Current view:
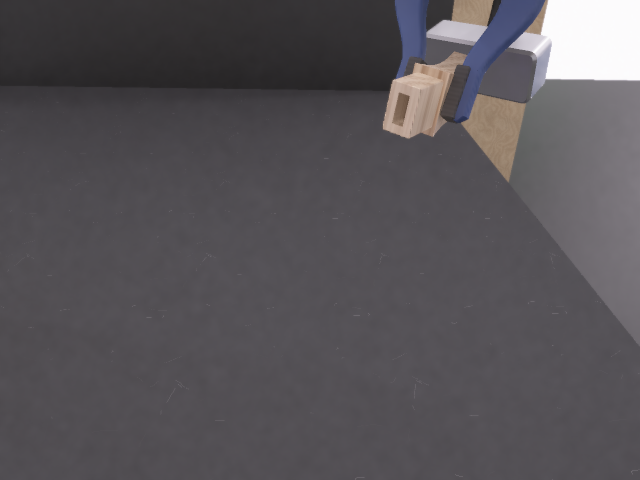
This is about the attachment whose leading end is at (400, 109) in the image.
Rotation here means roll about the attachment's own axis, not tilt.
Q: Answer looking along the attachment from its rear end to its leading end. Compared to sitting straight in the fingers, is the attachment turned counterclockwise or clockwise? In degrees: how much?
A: 6° counterclockwise
